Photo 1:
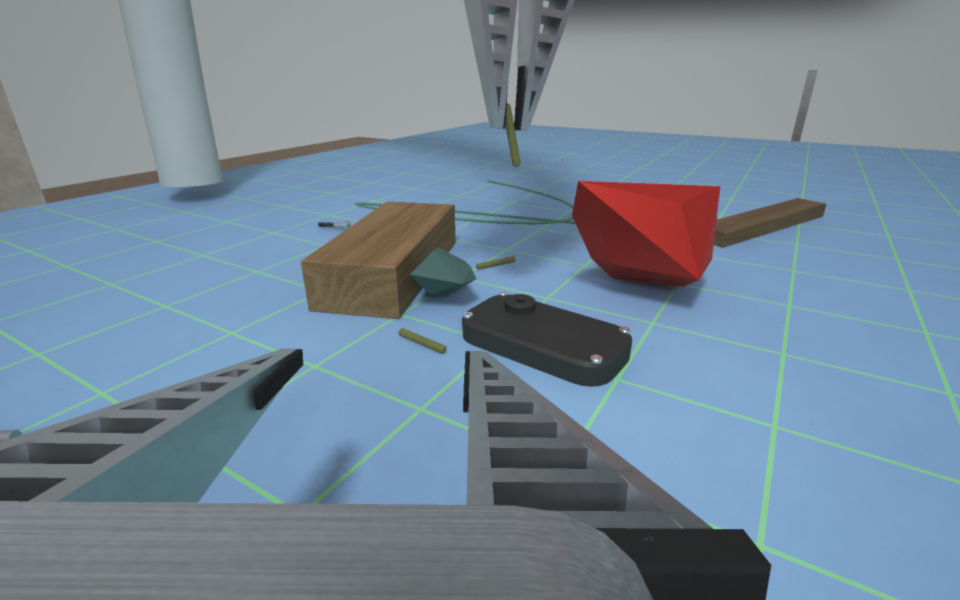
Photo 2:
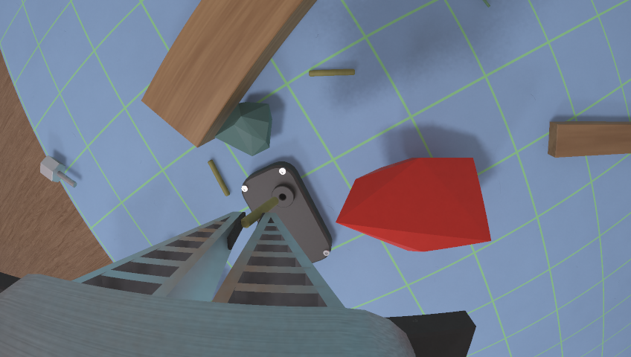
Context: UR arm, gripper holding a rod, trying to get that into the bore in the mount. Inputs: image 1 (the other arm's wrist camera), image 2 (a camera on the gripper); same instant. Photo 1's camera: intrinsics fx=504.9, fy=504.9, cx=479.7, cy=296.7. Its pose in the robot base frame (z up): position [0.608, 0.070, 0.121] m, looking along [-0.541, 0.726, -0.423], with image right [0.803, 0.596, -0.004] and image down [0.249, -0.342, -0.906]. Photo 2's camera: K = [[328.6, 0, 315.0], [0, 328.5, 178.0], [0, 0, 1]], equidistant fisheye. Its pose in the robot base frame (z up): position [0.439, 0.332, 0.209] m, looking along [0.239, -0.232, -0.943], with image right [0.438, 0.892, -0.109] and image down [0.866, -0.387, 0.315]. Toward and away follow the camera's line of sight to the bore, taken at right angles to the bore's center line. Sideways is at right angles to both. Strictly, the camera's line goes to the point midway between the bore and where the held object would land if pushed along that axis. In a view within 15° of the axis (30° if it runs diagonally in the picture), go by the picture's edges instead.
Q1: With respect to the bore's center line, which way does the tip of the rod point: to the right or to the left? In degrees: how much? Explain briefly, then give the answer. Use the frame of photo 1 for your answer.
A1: Tip at (516, 166)
20 mm back along its center line: (509, 123)
If it were straight, that would be at (518, 122)
The difference has a component of 8.6 px to the left
At about 2.16 px/mm, that's 8.6 / 2.16 = 4.0 mm
Its rear end leans asin(4.0 / 20) = 12° that way, so its tip points to the right
Answer: Right, 12°

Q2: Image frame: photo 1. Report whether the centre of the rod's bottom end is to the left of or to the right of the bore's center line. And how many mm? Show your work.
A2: Tip at (516, 166), bore at (520, 300)
Gap along the axis ≈ 59.7 mm
Pushed straight in, it lands at (513, 280)
Its miss has a component of 6.9 px to the left
Scale that way ≈ 1.97 px/mm
Offset = 6.9 / 1.97 = 3.5 mm
Answer: Left, 3.5 mm

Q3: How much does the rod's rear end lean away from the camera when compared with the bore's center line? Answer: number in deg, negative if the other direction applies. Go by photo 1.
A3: -4

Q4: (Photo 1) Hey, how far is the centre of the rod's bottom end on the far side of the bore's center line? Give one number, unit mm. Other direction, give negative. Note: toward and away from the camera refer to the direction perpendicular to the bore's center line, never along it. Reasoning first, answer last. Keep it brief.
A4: Photo 1: tip at (516, 166), bore at (520, 300)
Photo 2: tip at (275, 200), bore at (282, 197)
Let g be the gap along the axis, d the offset away from photo 1's camera, and s the offset to the right in photo 1
s ≈ -3.5 mm
In photo 1 it looks 64.3 mm out along the axis: 0.9 g + 0.43 d = 64.3
In photo 2 it looks 2.9 mm out along the axis: 0.42 g - 0.91 d + 0.05 s = 2.9
Solving: g = 59.9 mm, d = 24.2 mm
Answer: 24.2
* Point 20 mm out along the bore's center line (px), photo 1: (521, 261)
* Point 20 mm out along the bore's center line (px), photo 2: (275, 209)
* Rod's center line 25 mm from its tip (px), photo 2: (248, 220)
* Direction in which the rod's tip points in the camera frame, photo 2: [0.31, -0.26, 0.92]
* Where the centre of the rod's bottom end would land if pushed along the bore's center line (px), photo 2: (296, 164)
